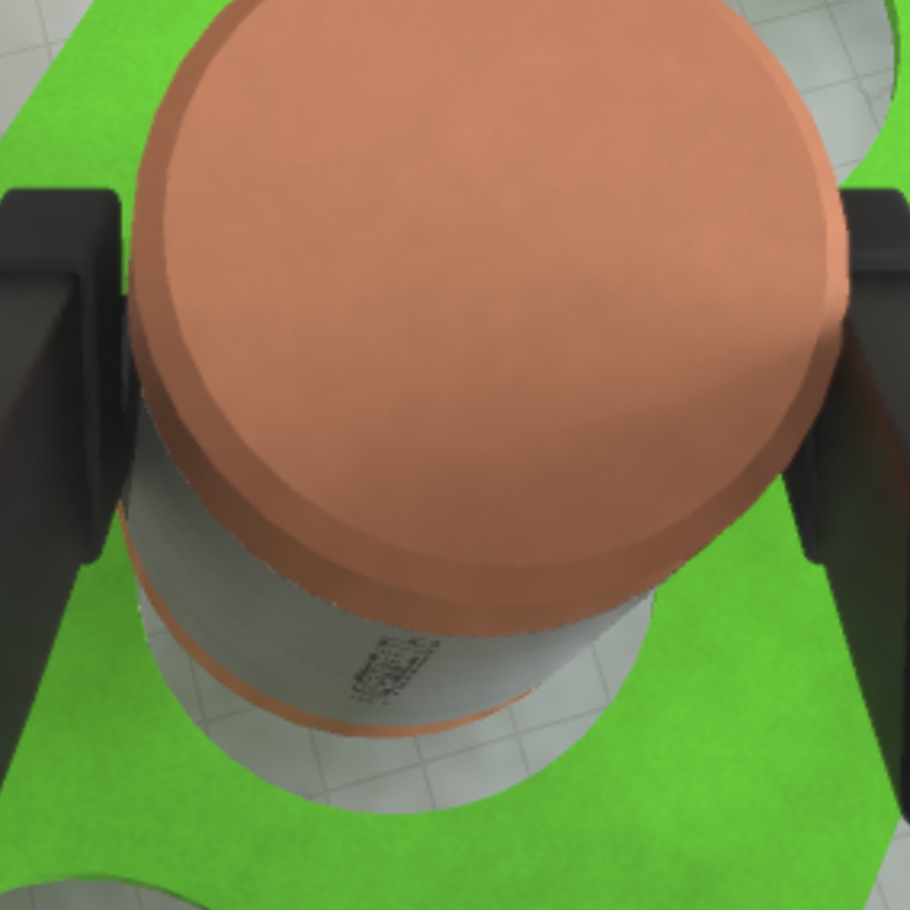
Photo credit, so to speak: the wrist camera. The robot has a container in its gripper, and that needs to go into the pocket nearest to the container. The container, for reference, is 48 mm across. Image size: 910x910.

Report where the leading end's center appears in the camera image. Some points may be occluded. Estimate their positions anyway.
[379, 464]

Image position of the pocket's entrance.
[397, 537]

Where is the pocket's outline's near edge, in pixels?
[402, 813]

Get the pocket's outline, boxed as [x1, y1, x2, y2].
[134, 290, 659, 813]

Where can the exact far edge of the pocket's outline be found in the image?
[391, 289]

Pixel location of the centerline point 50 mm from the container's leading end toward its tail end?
[456, 313]

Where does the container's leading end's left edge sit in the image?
[136, 465]

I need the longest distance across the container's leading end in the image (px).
486 px

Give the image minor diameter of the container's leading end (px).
475 px

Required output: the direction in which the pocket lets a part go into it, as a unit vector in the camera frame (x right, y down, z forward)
[-0.02, 0.52, 0.85]

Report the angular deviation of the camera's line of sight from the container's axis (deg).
14°

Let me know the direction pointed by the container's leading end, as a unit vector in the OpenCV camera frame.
[-0.15, 0.43, 0.89]

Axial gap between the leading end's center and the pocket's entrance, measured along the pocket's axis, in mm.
18.7 mm

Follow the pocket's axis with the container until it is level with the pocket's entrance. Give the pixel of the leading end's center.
[381, 525]

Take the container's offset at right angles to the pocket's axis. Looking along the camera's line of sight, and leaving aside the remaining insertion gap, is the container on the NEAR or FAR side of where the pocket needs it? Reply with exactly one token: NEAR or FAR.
FAR

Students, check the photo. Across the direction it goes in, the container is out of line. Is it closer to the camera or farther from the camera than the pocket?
Farther

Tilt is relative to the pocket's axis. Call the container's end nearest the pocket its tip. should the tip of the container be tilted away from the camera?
no

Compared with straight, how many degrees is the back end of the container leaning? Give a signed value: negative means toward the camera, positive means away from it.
-6°

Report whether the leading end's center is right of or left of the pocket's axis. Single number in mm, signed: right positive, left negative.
-1.5

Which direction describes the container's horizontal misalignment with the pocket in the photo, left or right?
Left

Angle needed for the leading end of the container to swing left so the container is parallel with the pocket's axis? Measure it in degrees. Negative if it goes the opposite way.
-7
